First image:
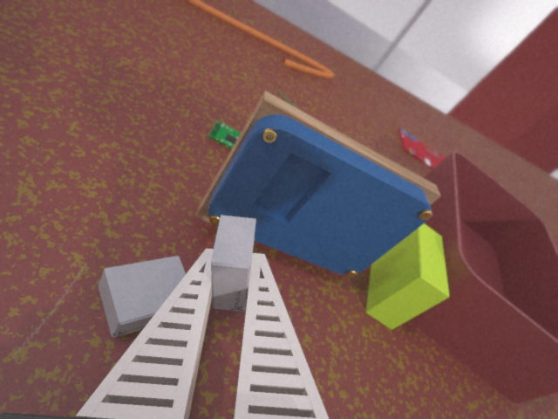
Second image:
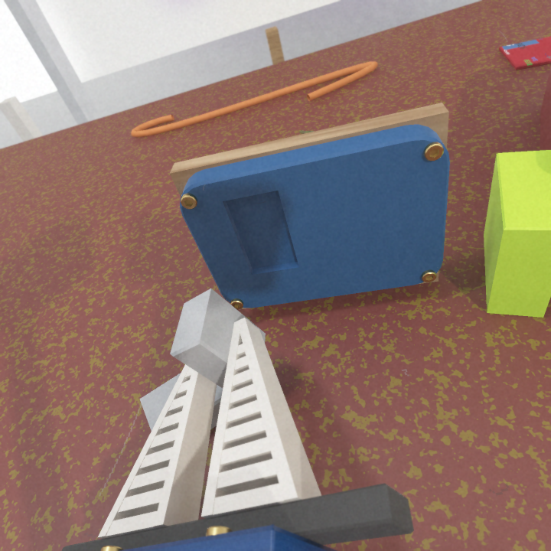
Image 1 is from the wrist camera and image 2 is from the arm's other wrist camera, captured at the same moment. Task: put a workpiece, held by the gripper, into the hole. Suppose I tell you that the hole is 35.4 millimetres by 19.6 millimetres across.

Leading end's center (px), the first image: (237, 241)
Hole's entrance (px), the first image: (289, 191)
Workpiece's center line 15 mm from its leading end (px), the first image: (232, 273)
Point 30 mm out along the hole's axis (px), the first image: (288, 245)
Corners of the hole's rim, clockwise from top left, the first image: (290, 152), (331, 173), (287, 223), (250, 208)
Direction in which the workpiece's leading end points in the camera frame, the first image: [0.03, -0.70, 0.71]
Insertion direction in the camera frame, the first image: [0.03, -0.70, 0.71]
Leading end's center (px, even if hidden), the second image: (226, 317)
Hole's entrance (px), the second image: (263, 236)
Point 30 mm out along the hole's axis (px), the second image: (258, 295)
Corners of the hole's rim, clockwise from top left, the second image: (222, 201), (277, 190), (299, 267), (251, 274)
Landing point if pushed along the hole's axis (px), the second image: (234, 267)
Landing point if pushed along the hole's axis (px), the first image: (244, 196)
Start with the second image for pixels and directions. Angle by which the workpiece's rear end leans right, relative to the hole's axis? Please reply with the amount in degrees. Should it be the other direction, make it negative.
0
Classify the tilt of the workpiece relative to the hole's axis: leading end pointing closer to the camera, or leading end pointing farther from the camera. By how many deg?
0°
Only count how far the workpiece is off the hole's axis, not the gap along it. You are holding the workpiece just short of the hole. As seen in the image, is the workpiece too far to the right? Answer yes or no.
No
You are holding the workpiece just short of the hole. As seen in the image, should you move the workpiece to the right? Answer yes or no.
Yes
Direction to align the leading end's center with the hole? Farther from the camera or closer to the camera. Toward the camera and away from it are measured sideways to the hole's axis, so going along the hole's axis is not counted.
Closer
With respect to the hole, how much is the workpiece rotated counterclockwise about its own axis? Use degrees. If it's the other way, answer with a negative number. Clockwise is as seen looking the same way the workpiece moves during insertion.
23
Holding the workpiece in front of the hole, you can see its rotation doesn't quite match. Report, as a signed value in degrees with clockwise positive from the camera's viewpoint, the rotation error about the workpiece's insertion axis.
-23 degrees
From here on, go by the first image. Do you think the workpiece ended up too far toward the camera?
No
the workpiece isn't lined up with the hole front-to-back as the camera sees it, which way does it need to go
forward, toward the camera
